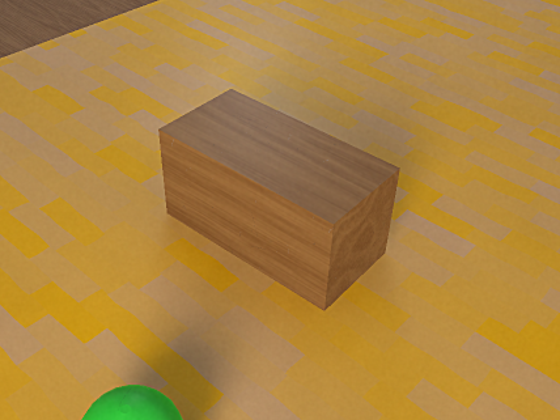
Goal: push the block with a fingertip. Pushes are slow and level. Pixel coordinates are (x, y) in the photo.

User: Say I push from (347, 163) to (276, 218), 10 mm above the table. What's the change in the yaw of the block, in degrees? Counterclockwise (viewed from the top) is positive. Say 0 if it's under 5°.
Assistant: 0

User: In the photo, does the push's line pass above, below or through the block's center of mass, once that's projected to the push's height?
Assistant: Through it

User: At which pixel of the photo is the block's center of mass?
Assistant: (274, 192)

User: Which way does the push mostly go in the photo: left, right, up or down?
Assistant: left
